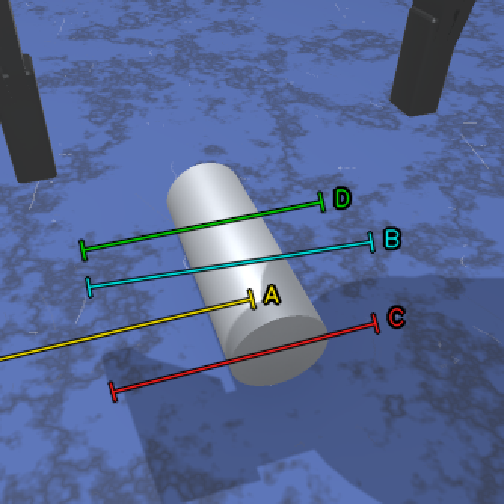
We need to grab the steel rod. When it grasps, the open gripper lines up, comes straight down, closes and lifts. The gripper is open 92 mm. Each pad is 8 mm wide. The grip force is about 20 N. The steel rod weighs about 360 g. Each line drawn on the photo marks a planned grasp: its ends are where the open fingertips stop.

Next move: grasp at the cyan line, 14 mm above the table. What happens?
It's held firmly, and lifts cleanly.
